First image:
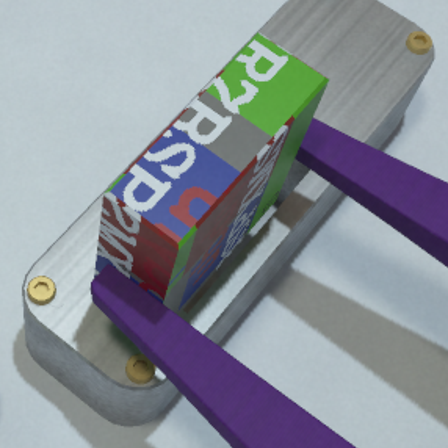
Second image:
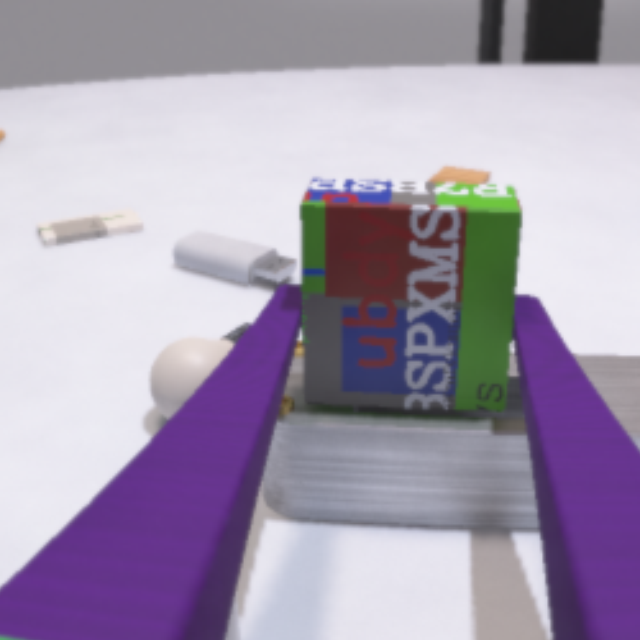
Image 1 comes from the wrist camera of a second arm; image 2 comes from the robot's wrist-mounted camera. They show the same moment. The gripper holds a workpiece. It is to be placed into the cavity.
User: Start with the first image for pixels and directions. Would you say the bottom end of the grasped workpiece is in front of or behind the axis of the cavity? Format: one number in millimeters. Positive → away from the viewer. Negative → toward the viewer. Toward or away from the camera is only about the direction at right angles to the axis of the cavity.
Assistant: -11.4
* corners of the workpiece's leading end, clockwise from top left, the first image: (218, 165), (270, 203), (150, 343), (96, 300)
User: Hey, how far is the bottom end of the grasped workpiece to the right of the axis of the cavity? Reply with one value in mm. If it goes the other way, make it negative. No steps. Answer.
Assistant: -4.2
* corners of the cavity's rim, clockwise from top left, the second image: (359, 369), (558, 377), (568, 420), (353, 411)
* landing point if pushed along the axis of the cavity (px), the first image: (185, 251)
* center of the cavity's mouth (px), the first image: (218, 210)
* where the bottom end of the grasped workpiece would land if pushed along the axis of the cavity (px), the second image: (405, 393)
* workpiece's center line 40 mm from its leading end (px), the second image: (411, 219)
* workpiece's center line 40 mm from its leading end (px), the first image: (215, 150)
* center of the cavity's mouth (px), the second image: (460, 394)
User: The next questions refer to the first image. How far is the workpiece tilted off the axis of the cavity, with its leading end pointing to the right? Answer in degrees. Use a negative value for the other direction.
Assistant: -0.7
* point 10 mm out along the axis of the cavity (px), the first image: (225, 187)
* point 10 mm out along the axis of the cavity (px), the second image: (463, 354)
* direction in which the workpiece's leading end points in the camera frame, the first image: [-0.05, 0.44, 0.89]
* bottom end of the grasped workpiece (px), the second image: (405, 391)
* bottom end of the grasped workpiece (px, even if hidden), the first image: (185, 250)
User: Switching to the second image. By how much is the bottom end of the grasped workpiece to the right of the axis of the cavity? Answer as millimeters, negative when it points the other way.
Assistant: -12.1
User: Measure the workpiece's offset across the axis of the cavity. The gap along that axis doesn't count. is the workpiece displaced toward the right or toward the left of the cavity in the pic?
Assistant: toward the left
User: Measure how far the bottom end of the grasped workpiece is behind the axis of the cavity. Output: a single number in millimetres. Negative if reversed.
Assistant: -0.8
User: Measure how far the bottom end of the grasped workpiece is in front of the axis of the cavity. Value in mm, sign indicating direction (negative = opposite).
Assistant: 0.8
